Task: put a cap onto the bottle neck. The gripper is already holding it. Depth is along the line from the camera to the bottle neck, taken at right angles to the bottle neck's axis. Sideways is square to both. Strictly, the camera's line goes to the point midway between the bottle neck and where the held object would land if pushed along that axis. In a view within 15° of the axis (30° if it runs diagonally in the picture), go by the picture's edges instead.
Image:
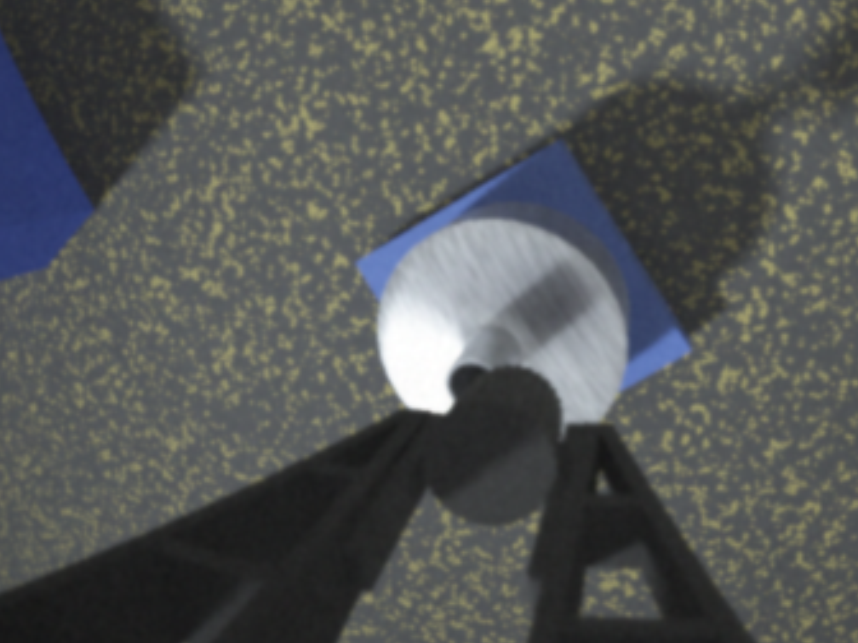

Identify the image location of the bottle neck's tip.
(473, 386)

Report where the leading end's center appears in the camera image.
(512, 413)

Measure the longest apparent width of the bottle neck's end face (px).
63 px

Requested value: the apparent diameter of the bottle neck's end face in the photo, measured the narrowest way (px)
54 px

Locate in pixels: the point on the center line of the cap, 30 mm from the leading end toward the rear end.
(489, 461)

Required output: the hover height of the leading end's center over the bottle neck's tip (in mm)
5.6 mm

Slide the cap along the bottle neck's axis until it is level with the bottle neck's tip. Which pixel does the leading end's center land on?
(518, 399)

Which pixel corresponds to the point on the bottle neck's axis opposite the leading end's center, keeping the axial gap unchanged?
(465, 399)

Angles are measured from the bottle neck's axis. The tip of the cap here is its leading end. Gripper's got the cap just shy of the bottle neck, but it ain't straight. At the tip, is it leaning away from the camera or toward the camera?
Away

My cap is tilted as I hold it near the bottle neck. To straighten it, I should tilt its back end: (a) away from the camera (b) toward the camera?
a
